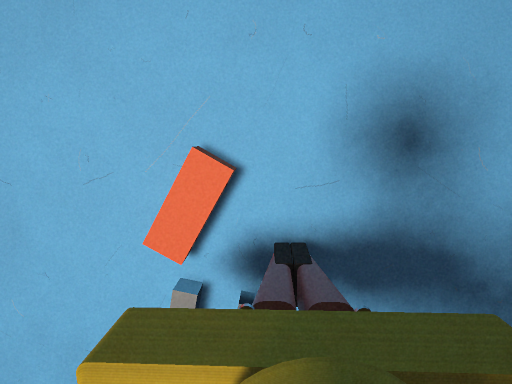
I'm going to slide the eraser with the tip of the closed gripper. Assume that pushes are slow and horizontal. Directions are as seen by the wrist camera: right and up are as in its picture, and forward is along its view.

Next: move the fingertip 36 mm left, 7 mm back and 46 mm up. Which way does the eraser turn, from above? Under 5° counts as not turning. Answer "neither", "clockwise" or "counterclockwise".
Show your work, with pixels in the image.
The push goes from [289, 261] to [218, 170].
In the image, it goes mostly up.
The center of mass is at [189, 205].
The push's line passes right of the center of mass.
Pushing up, right of the center of mass, turns it counterclockwise.
Answer: counterclockwise

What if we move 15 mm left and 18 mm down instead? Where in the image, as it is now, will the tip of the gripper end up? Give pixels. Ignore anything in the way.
[259, 295]
